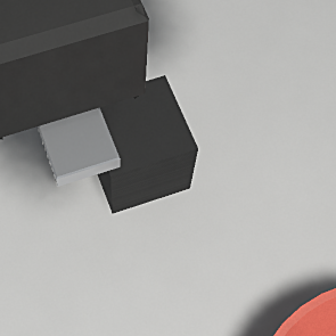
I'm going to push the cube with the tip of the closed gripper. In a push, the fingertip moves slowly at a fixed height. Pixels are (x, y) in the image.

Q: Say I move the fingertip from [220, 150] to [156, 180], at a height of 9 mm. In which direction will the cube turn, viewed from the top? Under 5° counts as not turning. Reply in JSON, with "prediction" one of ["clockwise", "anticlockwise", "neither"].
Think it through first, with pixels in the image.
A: In the image, it goes mostly left.
The center of mass is at [138, 146]. Projected to the push's height, it's at [137, 157].
The push's line passes below the center of mass.
Pushing left, below the center of mass, turns it clockwise.
Answer: {"prediction": "clockwise"}
